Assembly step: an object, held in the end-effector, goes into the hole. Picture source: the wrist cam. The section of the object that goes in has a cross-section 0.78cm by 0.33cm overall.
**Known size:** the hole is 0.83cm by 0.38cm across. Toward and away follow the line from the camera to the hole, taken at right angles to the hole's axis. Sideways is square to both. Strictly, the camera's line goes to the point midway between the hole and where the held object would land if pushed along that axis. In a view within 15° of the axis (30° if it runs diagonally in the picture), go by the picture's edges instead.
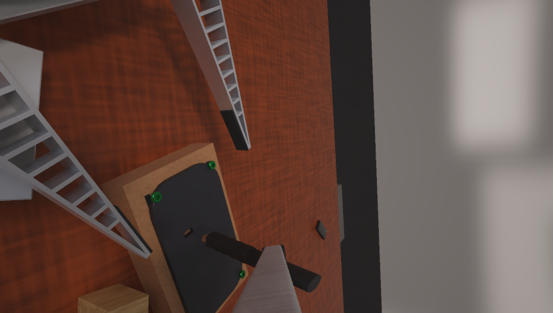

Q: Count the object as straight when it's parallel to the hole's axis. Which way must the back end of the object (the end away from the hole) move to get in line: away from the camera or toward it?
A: Away from the camera
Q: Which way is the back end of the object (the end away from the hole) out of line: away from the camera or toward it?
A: Toward it
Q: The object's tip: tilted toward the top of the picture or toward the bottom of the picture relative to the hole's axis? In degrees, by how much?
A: 9° up
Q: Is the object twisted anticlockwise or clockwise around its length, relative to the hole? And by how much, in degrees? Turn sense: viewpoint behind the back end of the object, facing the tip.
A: Can't tell exactly from this view: probably between 25° clockwise and 3° anticlockwise. A closer look or another angle would help.
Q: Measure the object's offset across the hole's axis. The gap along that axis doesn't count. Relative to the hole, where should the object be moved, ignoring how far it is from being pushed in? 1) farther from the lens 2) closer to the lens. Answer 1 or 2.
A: 1
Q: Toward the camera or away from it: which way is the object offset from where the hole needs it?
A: Toward
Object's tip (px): x=206, y=236
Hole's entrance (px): x=189, y=232
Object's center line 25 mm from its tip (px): x=235, y=249
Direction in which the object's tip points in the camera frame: [-0.80, -0.12, 0.58]
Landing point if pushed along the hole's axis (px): x=184, y=232
